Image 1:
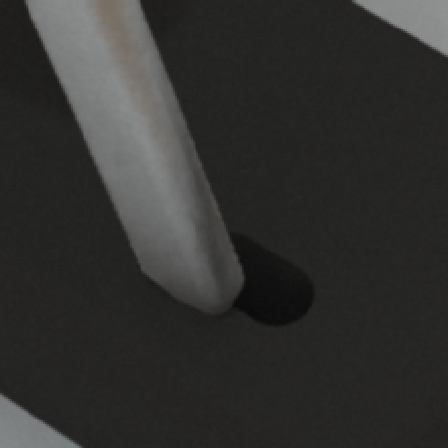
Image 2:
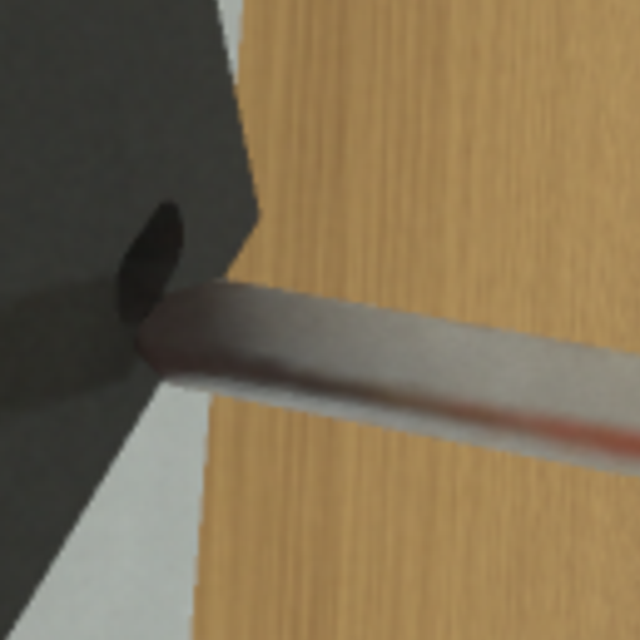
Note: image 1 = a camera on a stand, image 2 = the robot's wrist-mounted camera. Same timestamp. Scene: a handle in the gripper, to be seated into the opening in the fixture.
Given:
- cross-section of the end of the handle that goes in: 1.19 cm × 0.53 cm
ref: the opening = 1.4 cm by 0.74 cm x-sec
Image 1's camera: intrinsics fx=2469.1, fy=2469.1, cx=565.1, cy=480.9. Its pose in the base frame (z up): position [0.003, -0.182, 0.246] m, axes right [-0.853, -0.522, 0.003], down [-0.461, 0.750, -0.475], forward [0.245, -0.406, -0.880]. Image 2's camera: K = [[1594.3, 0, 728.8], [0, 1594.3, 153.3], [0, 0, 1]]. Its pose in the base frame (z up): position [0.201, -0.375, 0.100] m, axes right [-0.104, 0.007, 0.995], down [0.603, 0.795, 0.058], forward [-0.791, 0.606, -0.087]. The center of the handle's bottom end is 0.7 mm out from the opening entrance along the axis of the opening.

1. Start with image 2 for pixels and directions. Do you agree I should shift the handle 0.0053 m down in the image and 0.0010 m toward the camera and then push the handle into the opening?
Not yet. That move goes the wrong way. Tilt the handle's tail end 6 degrees up in the image and 7 degrees away from the camera, pivoting on its leading end. Shift the handle 0.0053 m up in the image and 0.0010 m toward the camera. Then slide it straight in.
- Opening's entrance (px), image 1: (252, 279)
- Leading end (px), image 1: (201, 294)
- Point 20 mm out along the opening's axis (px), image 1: (229, 162)
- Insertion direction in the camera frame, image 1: [0.00, 0.47, 0.88]
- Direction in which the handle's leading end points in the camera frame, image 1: [0.13, 0.55, 0.83]
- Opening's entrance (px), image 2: (150, 262)
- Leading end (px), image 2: (157, 323)
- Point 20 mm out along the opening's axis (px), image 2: (370, 277)
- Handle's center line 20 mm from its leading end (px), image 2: (362, 362)
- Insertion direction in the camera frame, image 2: [-0.99, -0.06, 0.09]
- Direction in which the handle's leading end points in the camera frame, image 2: [-0.97, -0.15, 0.22]
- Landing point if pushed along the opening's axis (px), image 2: (149, 322)
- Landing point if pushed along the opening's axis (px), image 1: (202, 298)
